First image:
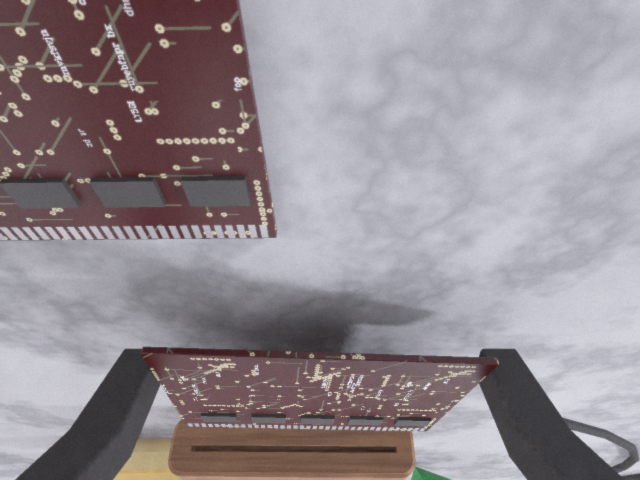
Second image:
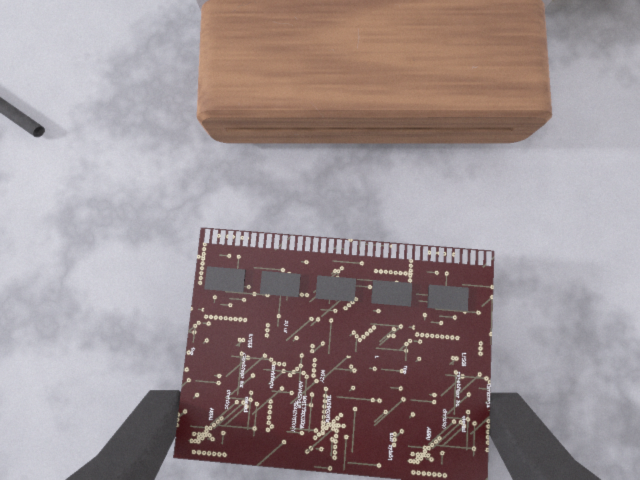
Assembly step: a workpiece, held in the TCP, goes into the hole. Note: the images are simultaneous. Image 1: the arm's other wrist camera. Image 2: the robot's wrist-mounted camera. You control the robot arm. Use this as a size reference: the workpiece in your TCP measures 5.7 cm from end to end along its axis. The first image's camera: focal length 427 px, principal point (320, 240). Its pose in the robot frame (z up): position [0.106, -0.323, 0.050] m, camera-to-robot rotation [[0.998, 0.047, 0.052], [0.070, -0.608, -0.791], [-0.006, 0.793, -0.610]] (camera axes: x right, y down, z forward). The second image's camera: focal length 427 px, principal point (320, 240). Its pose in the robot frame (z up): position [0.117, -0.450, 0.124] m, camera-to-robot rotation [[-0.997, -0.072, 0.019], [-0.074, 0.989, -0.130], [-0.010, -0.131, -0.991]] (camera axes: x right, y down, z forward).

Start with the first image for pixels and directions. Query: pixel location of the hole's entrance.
(293, 448)
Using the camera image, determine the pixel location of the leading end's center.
(309, 426)
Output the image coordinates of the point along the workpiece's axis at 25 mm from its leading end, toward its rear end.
(314, 402)
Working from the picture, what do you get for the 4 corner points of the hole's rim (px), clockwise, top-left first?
(195, 445), (393, 446), (393, 452), (193, 451)
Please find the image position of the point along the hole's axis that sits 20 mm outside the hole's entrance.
(291, 435)
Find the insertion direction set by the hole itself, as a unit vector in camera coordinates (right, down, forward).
[0.00, 0.61, 0.79]
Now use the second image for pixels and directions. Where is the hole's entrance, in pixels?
(368, 129)
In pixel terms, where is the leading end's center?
(346, 239)
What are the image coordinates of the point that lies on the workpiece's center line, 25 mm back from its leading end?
(338, 337)
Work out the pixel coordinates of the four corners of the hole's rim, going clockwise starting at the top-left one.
(229, 127), (509, 127), (506, 130), (231, 130)
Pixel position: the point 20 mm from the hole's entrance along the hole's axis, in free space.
(369, 203)
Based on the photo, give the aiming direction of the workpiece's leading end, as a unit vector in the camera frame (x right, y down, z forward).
[0.08, -0.99, 0.13]
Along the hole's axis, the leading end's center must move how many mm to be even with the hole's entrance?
29.3 mm
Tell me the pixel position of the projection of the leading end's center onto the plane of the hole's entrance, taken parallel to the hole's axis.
(345, 130)
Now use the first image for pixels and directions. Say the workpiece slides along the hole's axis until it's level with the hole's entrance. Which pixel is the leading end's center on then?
(310, 447)
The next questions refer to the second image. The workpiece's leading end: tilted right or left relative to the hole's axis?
Right
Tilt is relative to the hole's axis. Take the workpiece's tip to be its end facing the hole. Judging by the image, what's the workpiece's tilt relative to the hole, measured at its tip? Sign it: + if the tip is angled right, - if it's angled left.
4°
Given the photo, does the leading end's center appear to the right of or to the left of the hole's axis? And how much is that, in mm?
6.2 mm left
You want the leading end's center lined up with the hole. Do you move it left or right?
Right
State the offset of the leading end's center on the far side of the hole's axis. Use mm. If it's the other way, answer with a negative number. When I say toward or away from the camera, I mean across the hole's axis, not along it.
0.0
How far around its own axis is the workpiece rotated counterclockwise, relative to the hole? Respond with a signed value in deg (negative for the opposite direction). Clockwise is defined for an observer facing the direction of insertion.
0
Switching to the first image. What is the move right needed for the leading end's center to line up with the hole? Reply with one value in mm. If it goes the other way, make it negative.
-6.2
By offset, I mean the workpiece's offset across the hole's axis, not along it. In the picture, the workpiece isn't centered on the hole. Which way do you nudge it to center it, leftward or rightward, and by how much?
Leftward, 6.2 mm
